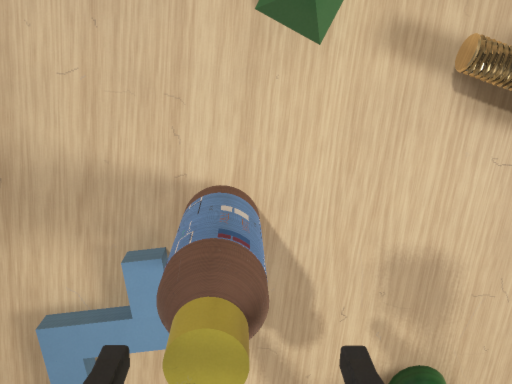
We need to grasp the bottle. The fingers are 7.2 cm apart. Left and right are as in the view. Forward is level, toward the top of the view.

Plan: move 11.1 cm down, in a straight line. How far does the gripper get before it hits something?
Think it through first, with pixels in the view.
Path of the gripper's tip: (235, 356) to (237, 234)
Height above the table: 12.3 cm to 1.2 cm
After 10.5 cm, the body of the gripper hits the bottle at (167, 348).
Answer: About 10.5 cm
